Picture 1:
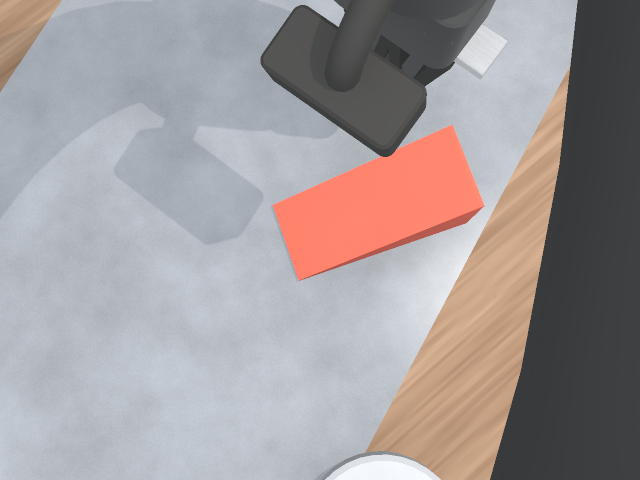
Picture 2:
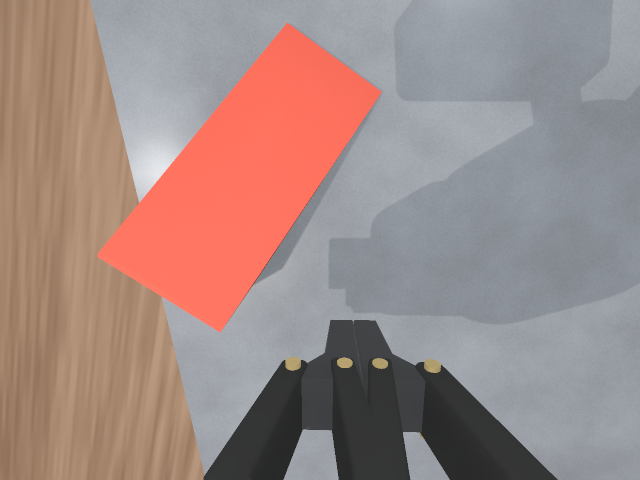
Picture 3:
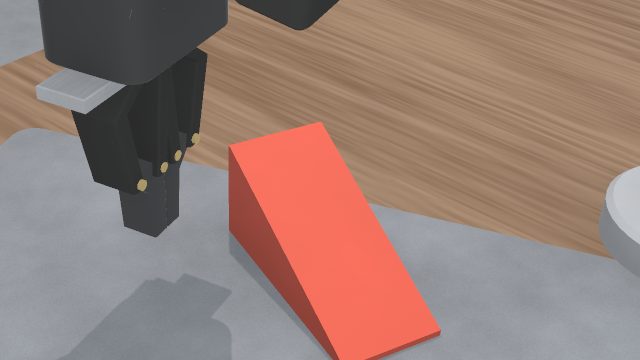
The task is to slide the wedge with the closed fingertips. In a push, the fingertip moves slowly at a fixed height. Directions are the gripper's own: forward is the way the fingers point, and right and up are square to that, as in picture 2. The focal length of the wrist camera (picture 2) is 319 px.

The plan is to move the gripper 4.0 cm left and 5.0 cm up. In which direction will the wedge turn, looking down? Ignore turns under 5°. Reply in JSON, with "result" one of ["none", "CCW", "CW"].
{"result": "none"}

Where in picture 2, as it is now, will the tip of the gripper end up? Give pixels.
[249, 216]
